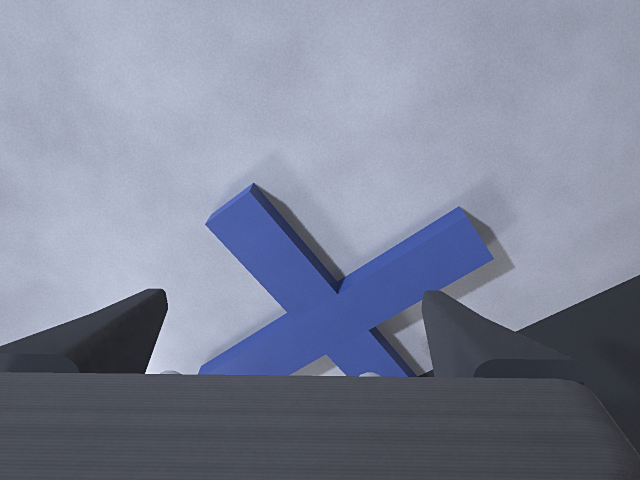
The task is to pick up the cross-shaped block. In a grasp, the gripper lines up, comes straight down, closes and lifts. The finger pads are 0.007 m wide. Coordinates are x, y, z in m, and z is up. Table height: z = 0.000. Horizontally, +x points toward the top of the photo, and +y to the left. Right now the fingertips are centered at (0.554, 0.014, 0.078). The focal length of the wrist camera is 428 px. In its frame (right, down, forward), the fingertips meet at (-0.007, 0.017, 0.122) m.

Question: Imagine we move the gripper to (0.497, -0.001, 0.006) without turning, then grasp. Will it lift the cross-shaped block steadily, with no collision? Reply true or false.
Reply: true

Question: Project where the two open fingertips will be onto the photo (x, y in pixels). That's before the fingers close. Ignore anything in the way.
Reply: (264, 313) and (411, 314)

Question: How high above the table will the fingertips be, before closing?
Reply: 0.006 m

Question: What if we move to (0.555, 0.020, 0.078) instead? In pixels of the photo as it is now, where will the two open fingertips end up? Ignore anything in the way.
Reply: (146, 295) and (402, 297)

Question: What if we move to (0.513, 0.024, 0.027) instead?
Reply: (198, 311) and (365, 313)

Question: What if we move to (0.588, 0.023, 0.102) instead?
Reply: (55, 222) and (415, 223)

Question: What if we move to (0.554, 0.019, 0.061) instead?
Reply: (170, 269) and (396, 270)
